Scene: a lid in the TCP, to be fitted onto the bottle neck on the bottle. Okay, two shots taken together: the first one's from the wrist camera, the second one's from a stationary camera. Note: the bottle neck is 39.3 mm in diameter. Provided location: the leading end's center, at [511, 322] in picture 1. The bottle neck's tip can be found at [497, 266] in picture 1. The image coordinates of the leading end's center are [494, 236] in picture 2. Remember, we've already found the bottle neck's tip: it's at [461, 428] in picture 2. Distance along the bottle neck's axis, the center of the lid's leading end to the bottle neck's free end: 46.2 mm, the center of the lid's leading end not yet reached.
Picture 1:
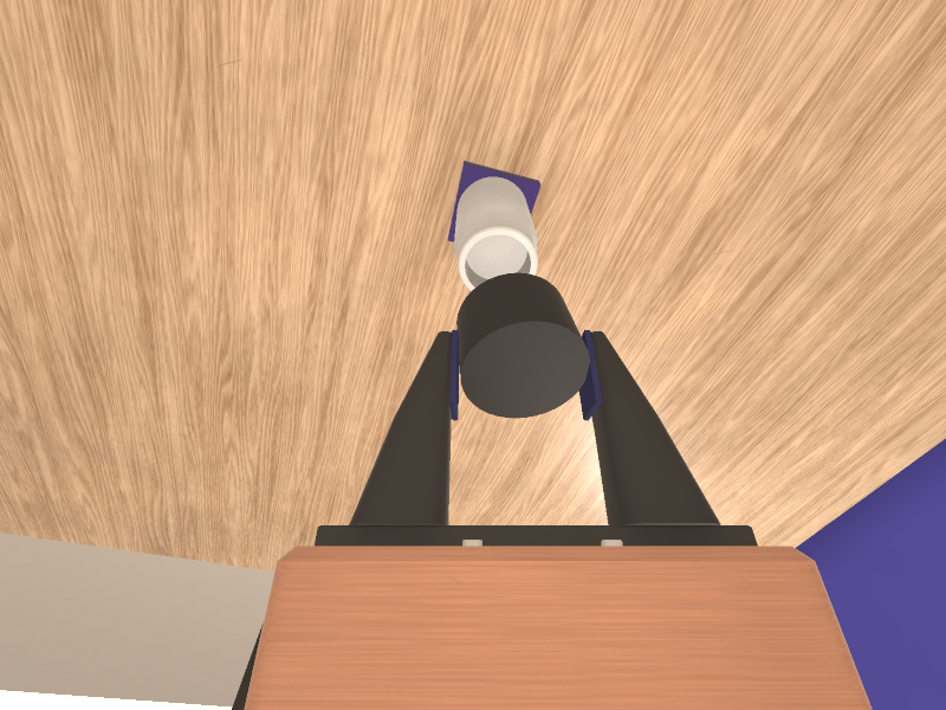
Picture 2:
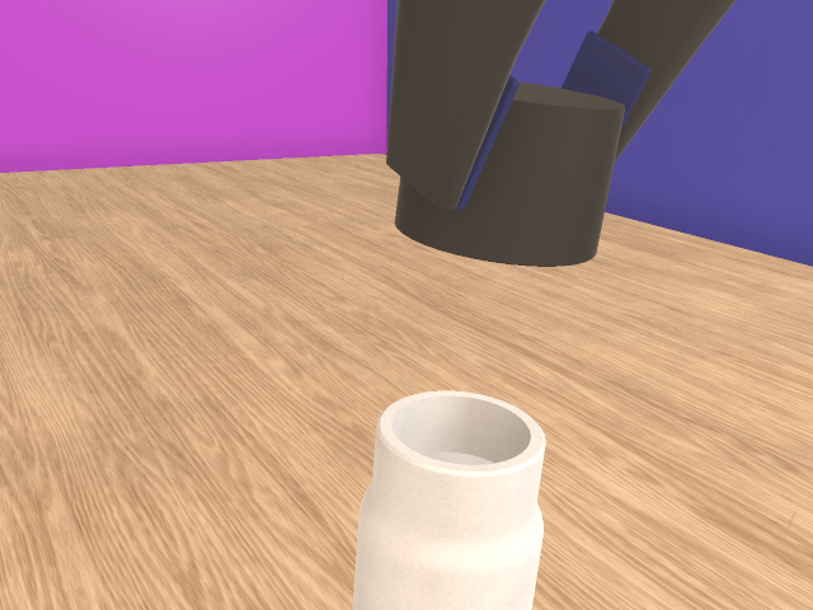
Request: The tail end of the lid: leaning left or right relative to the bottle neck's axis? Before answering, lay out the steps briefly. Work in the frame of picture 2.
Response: Leading end at [494, 236]
30 mm back along its center line: [517, 95]
If it were straight, that would be at [511, 95]
The difference has a component of 6.5 px right
At about 4.9 px/mm, that's 6.5 / 4.9 = 1.3 mm
Its tail end leans asin(1.3 / 30) = 2° that way, so its leading end points left
Final answer: right
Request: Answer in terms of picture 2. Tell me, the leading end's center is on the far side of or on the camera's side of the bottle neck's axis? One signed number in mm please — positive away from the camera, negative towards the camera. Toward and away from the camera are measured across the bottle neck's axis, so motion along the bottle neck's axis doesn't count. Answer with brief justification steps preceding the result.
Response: Picture 2: leading end at [494, 236], bottle neck at [461, 428]
Picture 1: leading end at [511, 322], bottle neck at [497, 266]
Let g be the gap along the axis, d the offset away from picture 2's camera, and s the offset to the right in picture 2
s ≈ 2.6 mm
In picture 2 it looks 41.6 mm out along the axis: 0.88 g + 0.48 d = 41.6
In picture 1 it looks 3.0 mm across the axis (right is positive): 0.88 d + 0.48 s = 3.0
Solving: g = 46.2 mm, d = 2.0 mm
Final answer: 2.0
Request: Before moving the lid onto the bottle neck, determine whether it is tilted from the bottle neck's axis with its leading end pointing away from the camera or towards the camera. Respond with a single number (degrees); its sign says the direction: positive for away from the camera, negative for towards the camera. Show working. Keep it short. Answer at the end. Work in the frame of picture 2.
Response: Leading end at [494, 236]
30 mm back along its center line: [517, 95]
If it were straight, that would be at [511, 95]
The difference has a component of 1.4 px away from the camera
At about 0.76 px/mm, that's 1.4 / 0.76 = 1.8 mm
Its tail end leans asin(1.8 / 30) = 3° that way, so its leading end points towards the camera
Final answer: -3
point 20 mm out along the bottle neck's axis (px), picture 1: [500, 287]
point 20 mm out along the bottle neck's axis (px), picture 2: [470, 349]
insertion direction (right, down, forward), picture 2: [-0.08, 0.93, 0.37]
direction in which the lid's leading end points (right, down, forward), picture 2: [-0.13, 0.94, 0.31]
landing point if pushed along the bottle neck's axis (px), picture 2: [472, 425]
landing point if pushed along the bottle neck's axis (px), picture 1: [504, 268]
